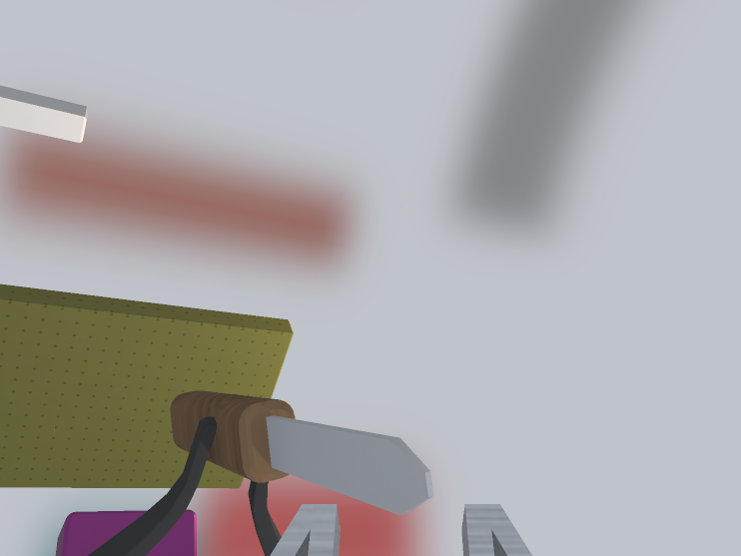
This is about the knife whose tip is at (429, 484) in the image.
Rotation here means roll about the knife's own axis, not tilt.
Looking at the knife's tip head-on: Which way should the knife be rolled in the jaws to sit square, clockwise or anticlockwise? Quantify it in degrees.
Clockwise, 14°
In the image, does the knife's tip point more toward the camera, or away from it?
Toward
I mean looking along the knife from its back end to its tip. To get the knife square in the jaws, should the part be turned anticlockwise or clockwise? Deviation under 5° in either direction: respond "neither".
Anticlockwise
